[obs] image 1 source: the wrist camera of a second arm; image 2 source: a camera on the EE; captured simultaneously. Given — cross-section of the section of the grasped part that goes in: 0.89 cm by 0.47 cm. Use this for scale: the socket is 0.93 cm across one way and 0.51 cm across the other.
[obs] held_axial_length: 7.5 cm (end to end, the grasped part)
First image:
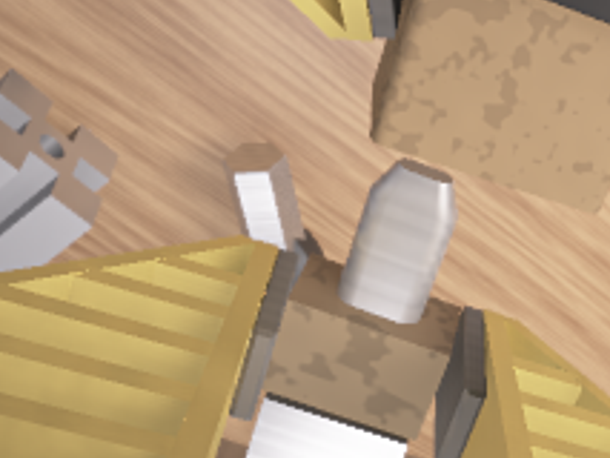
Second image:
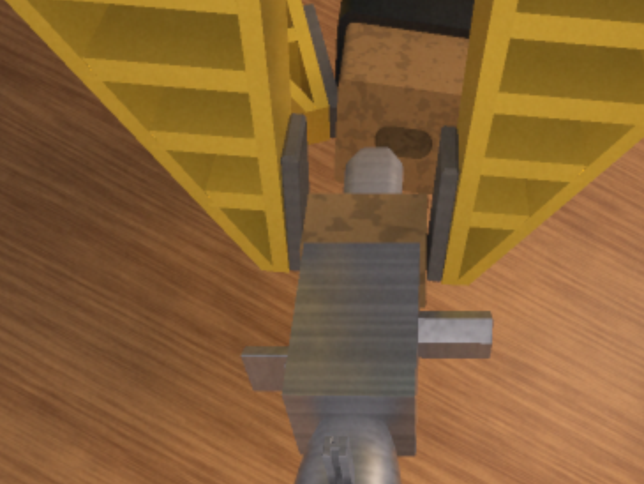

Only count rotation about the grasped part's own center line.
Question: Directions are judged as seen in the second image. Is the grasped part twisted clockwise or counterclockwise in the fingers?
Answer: counterclockwise
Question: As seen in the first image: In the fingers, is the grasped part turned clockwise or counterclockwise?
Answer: clockwise
